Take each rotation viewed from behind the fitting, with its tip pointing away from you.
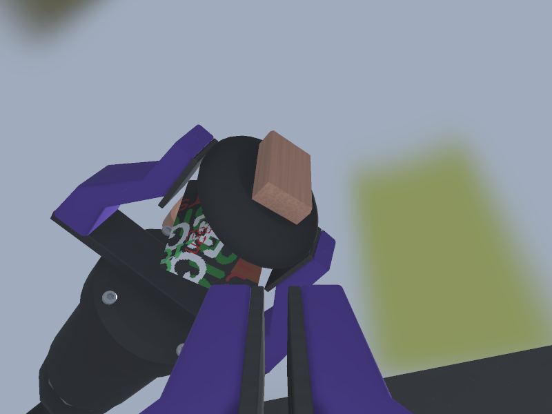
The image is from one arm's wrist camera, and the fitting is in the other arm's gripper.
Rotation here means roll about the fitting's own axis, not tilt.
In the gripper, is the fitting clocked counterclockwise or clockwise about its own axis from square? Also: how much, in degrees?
clockwise, 16 deg
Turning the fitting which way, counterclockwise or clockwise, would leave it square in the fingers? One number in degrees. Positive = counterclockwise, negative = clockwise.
16
